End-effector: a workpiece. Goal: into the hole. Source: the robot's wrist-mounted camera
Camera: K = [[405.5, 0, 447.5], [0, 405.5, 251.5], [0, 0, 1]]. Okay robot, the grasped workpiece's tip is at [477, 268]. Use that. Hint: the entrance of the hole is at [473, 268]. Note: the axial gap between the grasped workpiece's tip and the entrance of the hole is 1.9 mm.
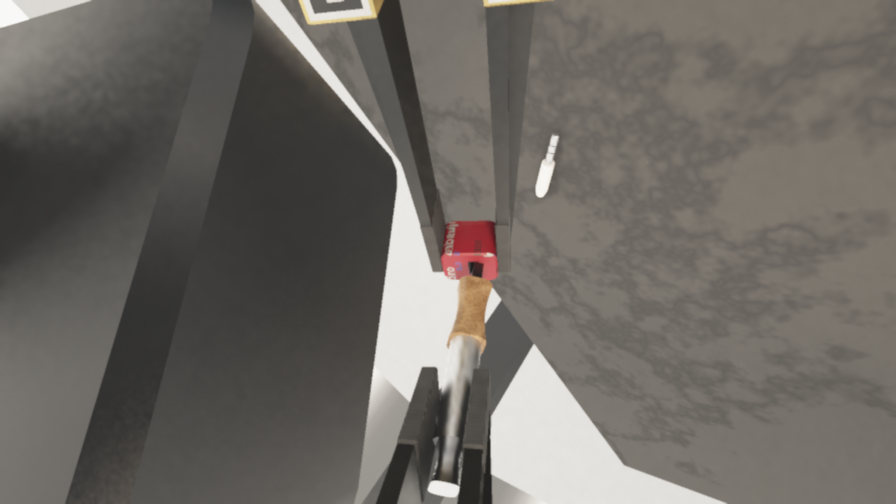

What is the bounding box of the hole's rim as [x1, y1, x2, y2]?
[468, 261, 479, 274]
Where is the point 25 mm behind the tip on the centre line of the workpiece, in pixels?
[470, 317]
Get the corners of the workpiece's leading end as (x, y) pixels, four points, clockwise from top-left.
[474, 261], [483, 263], [480, 275], [471, 273]
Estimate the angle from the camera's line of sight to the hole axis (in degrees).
52
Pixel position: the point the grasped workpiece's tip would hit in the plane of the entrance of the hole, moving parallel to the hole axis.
[477, 265]
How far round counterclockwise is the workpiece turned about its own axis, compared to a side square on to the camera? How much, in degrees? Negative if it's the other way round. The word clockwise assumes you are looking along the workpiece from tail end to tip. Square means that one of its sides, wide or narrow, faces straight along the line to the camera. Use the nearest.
-5
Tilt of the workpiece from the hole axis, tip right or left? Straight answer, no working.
right
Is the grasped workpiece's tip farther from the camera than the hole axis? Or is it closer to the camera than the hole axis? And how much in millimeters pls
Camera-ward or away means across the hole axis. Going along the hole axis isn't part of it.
2.3 mm closer
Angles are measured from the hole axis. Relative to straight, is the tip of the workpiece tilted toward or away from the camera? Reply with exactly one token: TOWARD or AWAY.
AWAY
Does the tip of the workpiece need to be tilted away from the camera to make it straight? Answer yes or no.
no
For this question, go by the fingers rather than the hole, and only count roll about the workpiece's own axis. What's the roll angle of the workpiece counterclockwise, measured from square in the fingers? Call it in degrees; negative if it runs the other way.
-14
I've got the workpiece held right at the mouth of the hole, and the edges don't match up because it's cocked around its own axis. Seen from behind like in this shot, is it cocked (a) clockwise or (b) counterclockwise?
a
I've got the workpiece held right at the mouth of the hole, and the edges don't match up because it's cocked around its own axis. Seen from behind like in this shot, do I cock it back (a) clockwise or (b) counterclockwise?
b
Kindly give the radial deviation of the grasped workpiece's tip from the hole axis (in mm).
2.8
